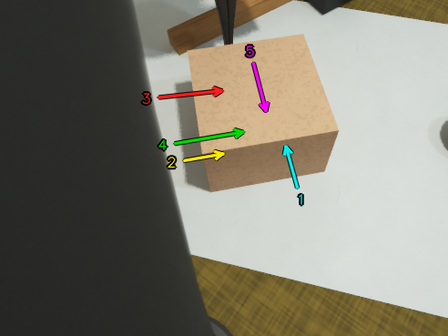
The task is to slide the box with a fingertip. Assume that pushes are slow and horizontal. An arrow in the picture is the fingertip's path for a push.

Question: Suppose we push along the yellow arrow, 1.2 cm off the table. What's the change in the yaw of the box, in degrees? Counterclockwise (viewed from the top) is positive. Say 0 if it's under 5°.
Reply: 9

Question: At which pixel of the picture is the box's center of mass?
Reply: (257, 112)

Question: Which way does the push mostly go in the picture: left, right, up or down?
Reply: right
